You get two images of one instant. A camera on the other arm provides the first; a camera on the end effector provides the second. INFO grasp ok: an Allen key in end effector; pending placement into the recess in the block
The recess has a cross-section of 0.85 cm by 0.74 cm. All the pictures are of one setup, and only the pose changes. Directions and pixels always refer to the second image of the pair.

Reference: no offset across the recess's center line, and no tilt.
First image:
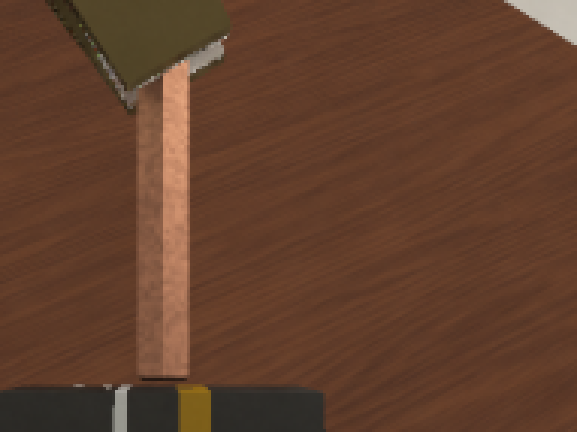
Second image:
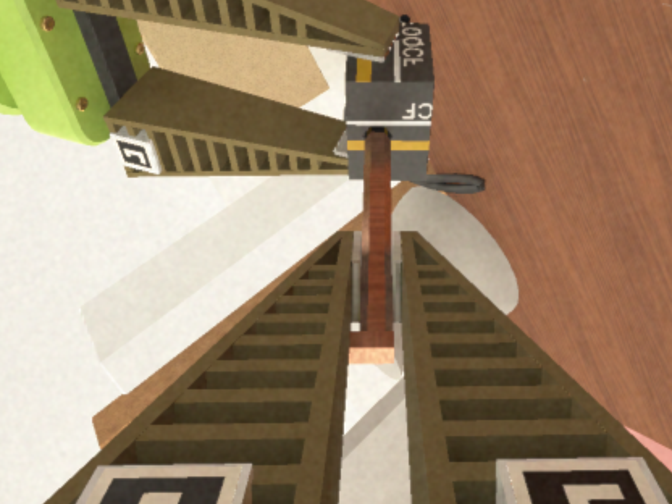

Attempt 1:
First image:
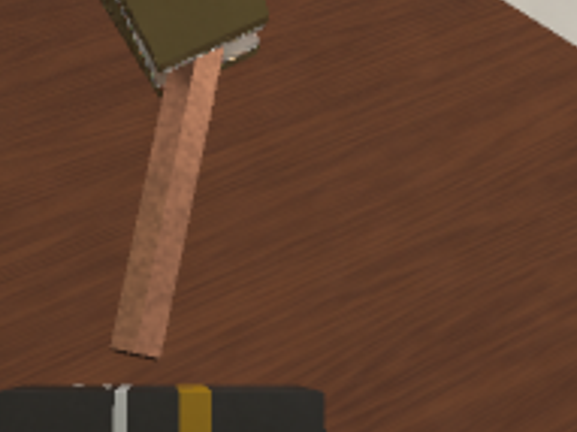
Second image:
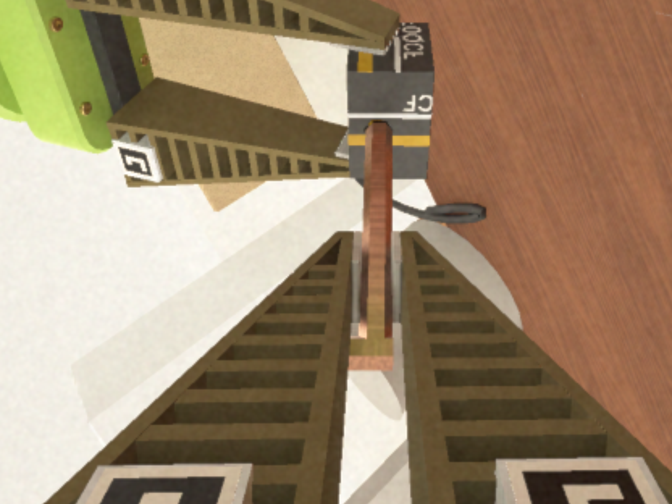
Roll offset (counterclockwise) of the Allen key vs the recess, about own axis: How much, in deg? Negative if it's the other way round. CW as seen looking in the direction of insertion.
0
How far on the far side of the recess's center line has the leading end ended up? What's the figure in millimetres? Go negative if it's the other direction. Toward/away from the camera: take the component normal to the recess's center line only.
-3.9
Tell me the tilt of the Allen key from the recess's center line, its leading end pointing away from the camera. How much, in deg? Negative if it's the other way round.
-12
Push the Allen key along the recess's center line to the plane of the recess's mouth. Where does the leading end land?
[379, 120]
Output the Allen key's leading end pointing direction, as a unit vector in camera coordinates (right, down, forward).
[-0.01, -0.76, 0.65]

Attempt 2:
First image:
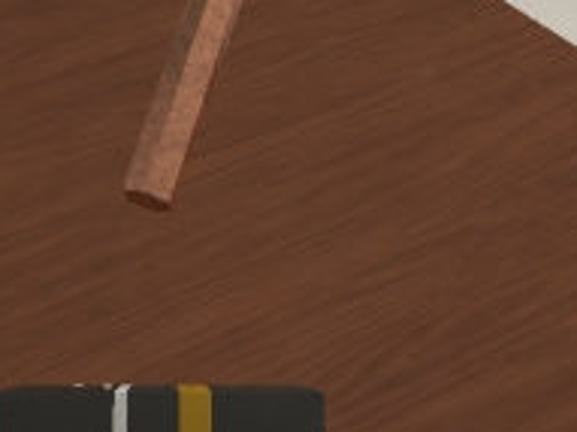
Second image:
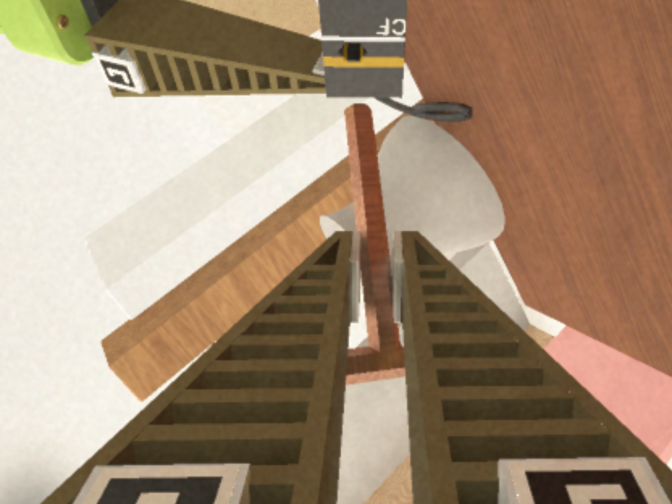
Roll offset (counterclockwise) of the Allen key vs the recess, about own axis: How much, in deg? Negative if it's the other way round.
-10
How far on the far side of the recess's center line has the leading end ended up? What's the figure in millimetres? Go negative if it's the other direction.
-2.4
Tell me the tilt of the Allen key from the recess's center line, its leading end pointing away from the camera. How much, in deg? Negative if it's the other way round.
-18
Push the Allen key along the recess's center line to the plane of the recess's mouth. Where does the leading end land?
[360, 47]
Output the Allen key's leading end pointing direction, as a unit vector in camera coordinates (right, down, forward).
[-0.13, -0.91, 0.39]

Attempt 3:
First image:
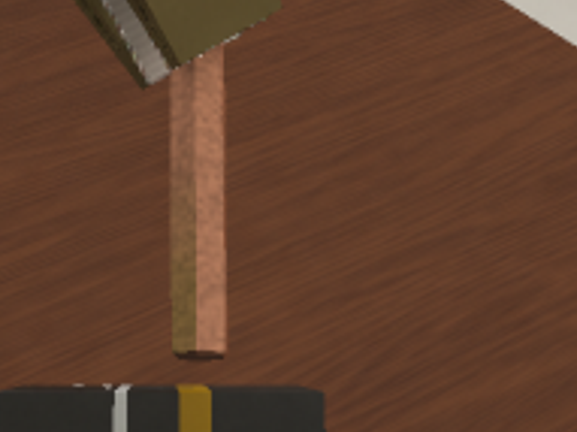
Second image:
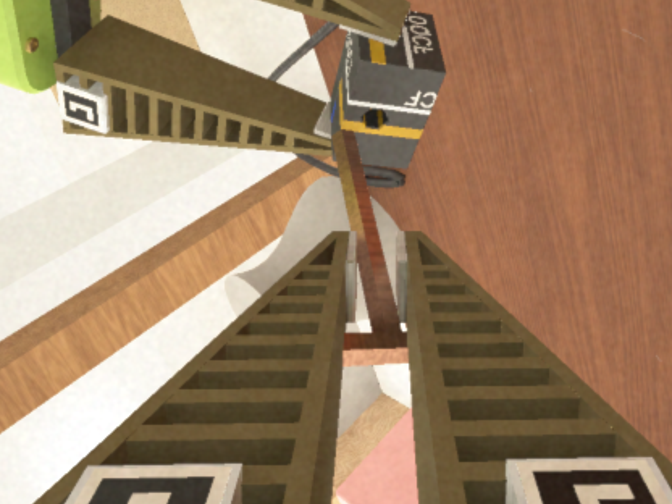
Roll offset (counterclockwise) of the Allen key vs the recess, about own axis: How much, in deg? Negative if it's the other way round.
-8
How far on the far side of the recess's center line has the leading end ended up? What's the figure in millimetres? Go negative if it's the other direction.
+2.1
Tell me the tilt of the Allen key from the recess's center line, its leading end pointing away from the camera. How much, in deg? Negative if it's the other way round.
-2
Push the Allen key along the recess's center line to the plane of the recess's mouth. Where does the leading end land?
[343, 126]
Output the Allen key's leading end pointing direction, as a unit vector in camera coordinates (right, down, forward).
[-0.23, -0.70, 0.67]

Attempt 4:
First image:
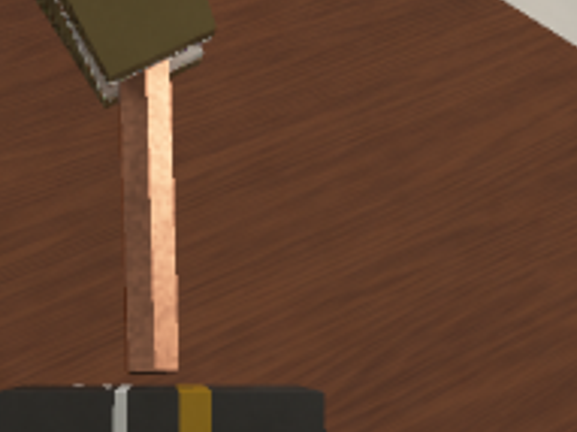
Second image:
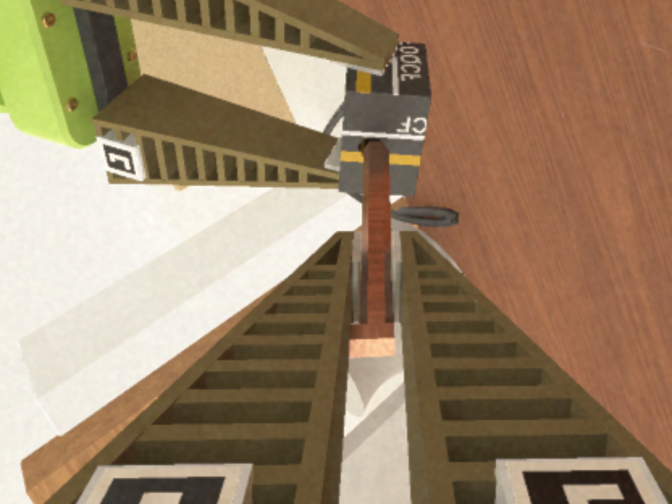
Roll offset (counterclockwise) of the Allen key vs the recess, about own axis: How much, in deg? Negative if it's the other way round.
+7
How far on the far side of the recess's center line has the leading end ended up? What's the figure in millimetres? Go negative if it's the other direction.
-1.4
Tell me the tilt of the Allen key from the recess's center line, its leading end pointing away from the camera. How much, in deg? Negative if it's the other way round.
+2
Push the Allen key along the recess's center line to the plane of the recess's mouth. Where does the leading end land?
[376, 144]
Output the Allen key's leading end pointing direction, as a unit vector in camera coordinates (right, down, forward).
[-0.04, -0.61, 0.79]

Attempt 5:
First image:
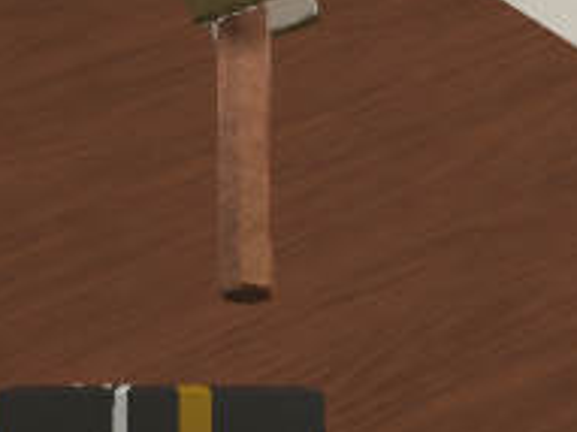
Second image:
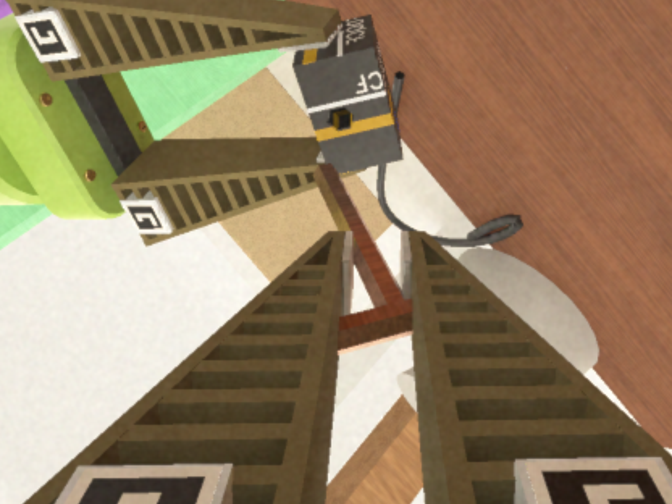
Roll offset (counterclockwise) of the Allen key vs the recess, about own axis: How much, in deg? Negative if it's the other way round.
-14
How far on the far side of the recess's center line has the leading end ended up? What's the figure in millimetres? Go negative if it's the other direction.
+12.7
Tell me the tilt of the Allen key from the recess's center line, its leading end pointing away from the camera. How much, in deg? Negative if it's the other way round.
+4
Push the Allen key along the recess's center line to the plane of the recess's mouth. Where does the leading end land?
[326, 152]
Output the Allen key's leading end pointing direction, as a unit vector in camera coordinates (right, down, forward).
[-0.35, -0.42, 0.83]
